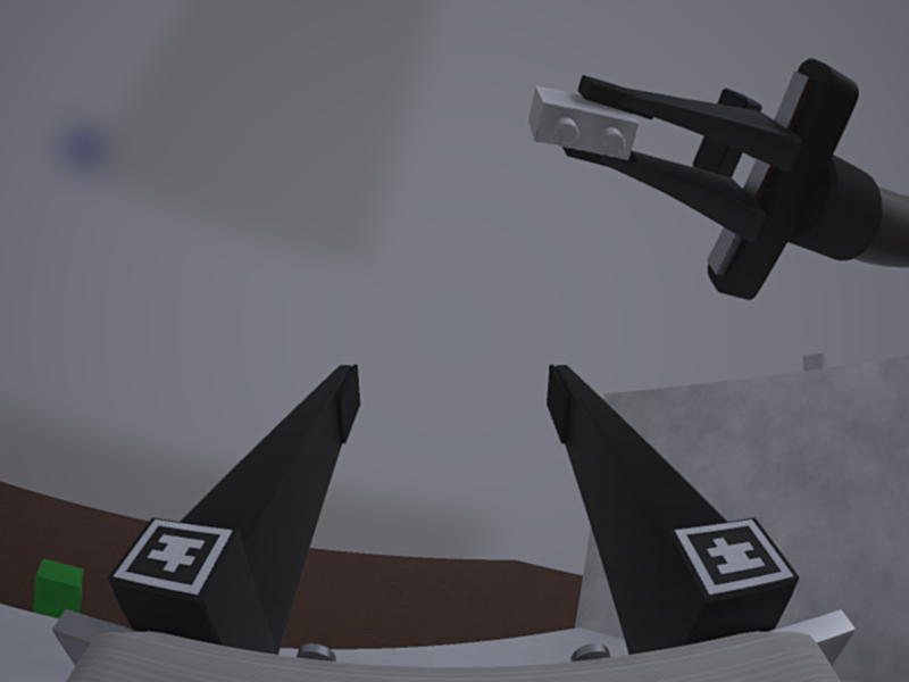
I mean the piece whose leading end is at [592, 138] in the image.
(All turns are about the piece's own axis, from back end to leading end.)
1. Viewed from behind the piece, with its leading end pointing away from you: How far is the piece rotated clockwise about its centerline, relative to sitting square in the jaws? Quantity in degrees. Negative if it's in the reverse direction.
4
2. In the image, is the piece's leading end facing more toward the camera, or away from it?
Toward
